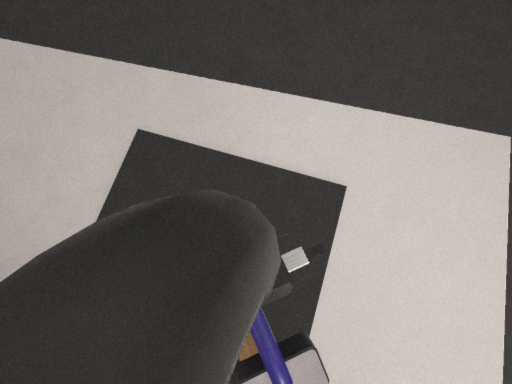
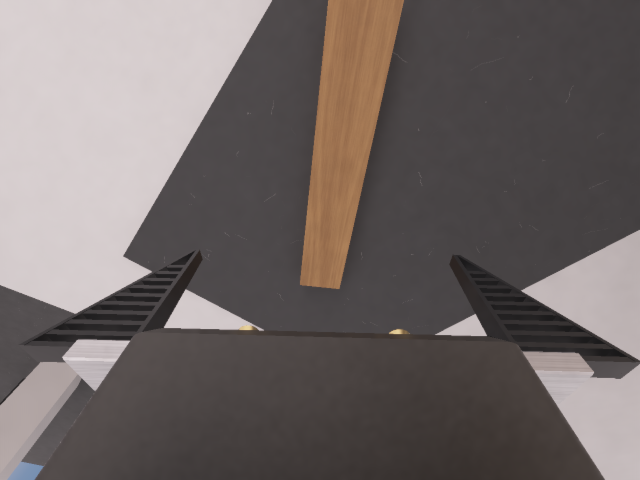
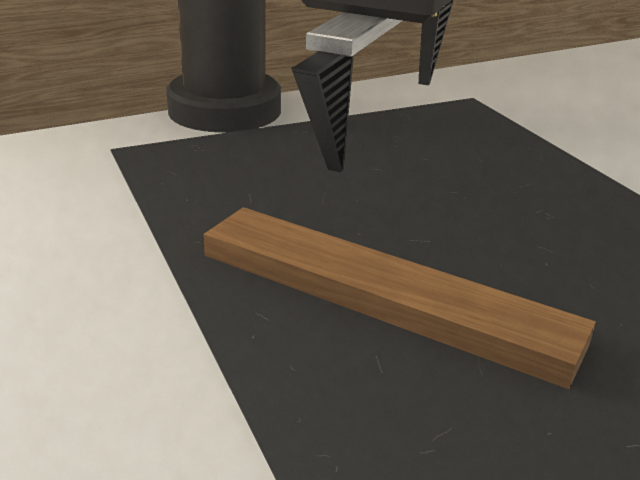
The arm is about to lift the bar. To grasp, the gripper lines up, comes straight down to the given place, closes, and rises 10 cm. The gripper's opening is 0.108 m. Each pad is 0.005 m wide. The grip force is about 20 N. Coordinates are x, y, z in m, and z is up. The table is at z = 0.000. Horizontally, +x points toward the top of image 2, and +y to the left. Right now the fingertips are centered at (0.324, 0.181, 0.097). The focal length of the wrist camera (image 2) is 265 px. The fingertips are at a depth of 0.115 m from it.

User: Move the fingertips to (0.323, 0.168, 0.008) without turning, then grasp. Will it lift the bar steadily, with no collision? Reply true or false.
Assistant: true

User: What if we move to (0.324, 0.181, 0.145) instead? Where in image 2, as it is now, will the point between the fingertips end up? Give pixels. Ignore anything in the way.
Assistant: (322, 361)

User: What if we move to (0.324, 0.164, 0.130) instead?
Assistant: (375, 320)
